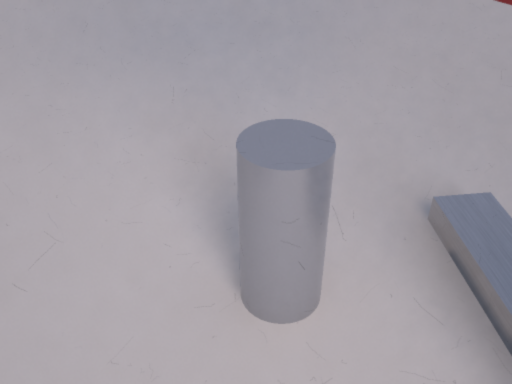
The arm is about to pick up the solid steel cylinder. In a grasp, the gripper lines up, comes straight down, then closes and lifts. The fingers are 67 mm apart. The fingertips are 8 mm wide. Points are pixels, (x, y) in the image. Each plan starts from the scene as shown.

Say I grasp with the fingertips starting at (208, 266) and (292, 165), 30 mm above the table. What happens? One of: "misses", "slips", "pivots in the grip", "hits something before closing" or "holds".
slips

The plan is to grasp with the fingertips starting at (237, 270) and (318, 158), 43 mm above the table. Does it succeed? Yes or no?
Yes

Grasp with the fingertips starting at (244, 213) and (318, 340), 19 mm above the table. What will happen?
It's held firmly, and lifts cleanly.

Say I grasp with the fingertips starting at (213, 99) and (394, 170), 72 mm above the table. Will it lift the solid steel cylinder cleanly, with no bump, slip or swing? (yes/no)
no

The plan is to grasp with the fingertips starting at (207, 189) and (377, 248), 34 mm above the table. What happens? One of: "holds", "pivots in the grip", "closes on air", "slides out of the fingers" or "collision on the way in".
holds

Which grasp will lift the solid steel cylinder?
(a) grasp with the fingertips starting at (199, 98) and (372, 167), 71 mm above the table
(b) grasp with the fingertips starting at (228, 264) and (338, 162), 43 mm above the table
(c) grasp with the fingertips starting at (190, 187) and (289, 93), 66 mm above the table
(b)

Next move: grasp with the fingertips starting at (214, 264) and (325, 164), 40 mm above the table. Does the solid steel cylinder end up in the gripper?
Yes

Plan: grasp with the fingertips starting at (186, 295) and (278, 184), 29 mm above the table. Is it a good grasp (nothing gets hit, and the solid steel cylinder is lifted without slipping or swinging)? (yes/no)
no

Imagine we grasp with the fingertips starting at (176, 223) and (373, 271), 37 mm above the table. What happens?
It slips out as the fingers close.
